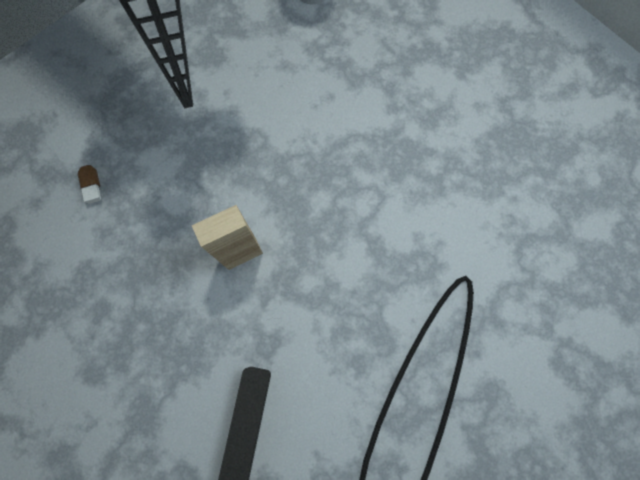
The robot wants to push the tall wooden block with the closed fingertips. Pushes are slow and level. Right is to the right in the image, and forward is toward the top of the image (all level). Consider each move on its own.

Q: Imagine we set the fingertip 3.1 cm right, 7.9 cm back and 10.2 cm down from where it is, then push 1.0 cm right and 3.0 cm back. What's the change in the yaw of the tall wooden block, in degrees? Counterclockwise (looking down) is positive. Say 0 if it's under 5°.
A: -33

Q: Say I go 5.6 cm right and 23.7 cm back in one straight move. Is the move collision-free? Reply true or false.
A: false
